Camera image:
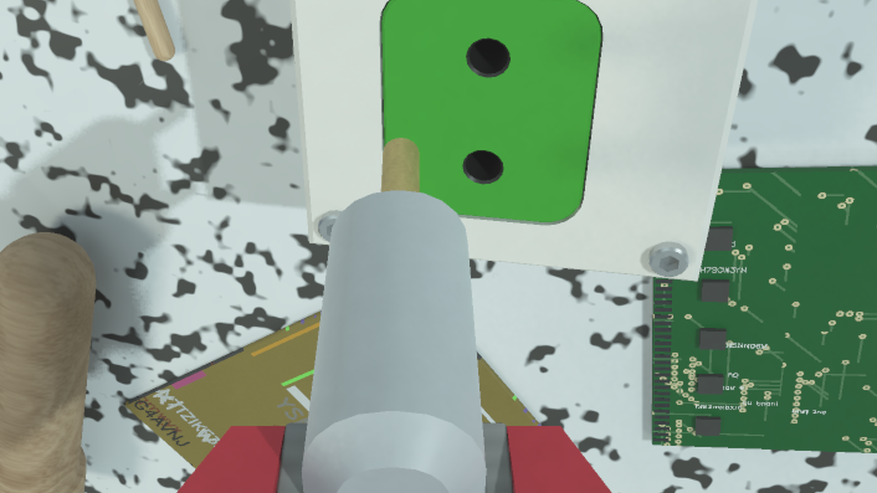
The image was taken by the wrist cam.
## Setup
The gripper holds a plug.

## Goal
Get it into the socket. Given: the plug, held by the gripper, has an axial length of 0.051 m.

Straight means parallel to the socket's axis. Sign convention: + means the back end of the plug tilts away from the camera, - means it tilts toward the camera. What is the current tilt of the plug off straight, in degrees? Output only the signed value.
-3

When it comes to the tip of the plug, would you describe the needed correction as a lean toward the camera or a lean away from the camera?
Toward

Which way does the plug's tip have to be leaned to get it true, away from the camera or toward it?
Toward

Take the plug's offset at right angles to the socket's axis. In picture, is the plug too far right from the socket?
No

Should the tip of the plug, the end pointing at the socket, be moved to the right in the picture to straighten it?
Yes

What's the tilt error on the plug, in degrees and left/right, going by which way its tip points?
9° left

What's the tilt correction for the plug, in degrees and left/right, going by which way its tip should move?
9° right
